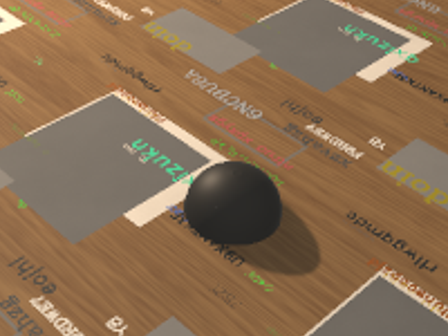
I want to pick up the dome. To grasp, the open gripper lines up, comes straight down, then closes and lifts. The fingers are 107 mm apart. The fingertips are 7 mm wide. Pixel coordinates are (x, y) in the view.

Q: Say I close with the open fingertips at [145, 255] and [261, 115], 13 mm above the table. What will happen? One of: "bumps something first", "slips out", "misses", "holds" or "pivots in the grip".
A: slips out
